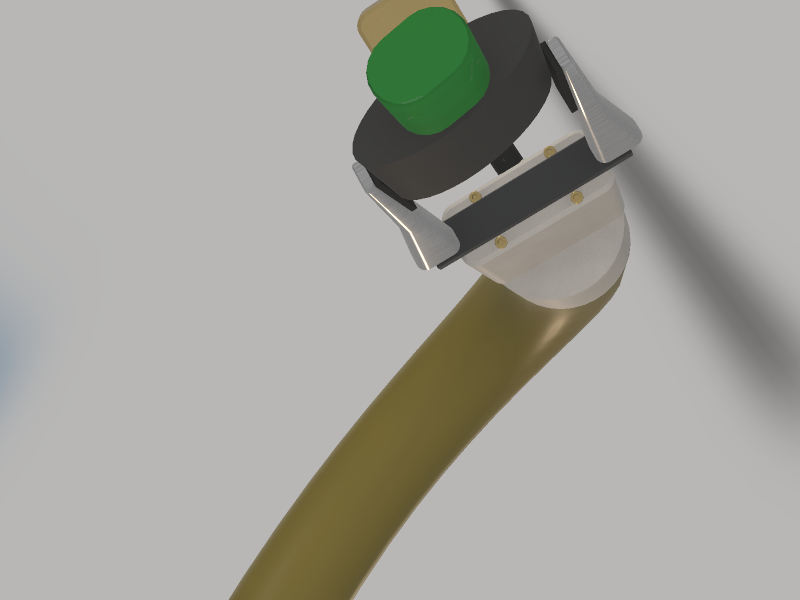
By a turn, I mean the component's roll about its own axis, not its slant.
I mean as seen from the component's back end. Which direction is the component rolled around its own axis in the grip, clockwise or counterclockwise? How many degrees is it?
Clockwise, 8 deg
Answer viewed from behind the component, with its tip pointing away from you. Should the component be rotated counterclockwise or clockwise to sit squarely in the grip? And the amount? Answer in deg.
Counterclockwise, 8 deg
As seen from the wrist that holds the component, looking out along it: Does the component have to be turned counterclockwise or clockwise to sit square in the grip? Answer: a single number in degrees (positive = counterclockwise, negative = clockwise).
8
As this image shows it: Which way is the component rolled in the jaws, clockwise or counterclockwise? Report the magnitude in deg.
Counterclockwise, 8 deg
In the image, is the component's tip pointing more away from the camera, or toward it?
Toward
